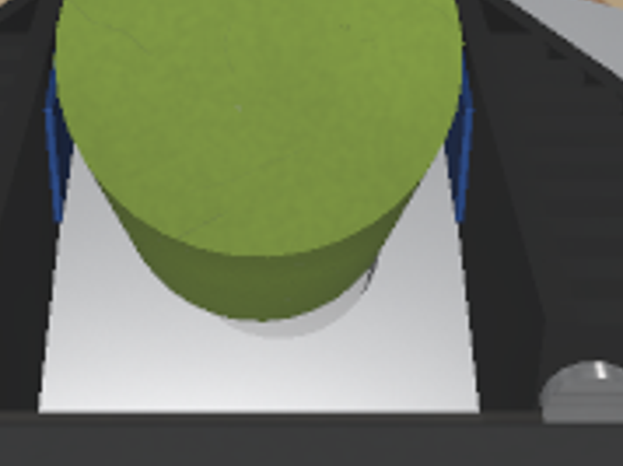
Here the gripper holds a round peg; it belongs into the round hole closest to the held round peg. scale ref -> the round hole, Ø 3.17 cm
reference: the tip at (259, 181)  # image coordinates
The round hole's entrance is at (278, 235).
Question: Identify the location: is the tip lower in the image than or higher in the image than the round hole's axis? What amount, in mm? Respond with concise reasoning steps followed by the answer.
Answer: Tip at (259, 181), round hole at (278, 235)
Gap along the axis ≈ 80.7 mm
Pushed straight in, it lands at (259, 267)
Its miss has a component of 31.8 px down in the image
Scale that way ≈ 6.45 px/mm
Offset = 31.8 / 6.45 = 4.9 mm
Answer: Lower, 4.9 mm
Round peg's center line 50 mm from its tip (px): (259, 74)
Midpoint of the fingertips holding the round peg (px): (258, 37)
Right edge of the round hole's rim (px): (380, 235)
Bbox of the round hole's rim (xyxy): [176, 135, 380, 338]
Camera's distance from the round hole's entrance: 25.6 cm
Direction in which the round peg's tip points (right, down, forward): [0.00, 0.21, 0.98]
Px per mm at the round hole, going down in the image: 6.4
